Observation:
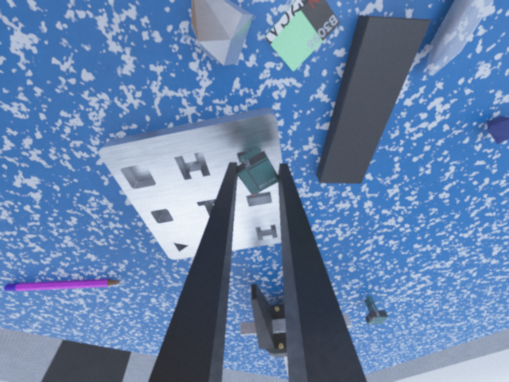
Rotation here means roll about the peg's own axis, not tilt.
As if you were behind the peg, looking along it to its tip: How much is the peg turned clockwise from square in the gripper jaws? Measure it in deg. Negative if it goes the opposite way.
-29
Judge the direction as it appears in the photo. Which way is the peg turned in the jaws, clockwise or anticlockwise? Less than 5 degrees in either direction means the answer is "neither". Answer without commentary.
anticlockwise
